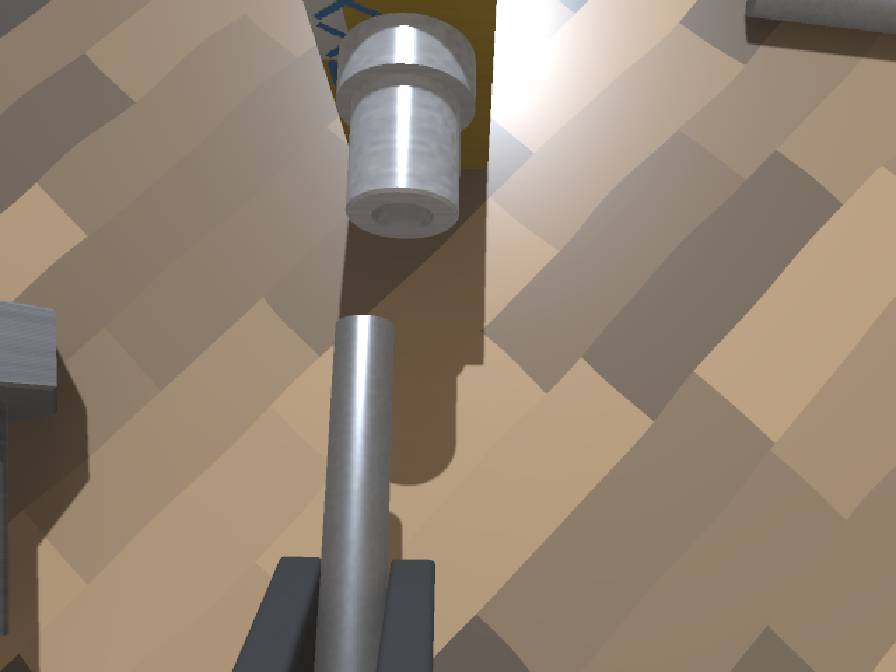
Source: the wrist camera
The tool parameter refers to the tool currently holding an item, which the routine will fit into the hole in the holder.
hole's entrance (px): x=402, y=217
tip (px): x=364, y=326
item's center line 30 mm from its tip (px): x=353, y=590
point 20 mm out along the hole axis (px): x=397, y=375
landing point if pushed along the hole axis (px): x=369, y=223

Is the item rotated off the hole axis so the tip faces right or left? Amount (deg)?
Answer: 0°

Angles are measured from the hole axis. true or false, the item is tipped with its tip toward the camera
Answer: false

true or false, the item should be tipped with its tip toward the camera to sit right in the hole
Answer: true

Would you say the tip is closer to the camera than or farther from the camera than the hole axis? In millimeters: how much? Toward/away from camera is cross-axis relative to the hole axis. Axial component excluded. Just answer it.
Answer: farther, 2.3 mm

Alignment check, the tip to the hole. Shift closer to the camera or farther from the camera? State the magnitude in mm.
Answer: closer, 2.3 mm

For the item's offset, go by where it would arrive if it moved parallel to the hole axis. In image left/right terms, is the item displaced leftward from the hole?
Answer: Yes
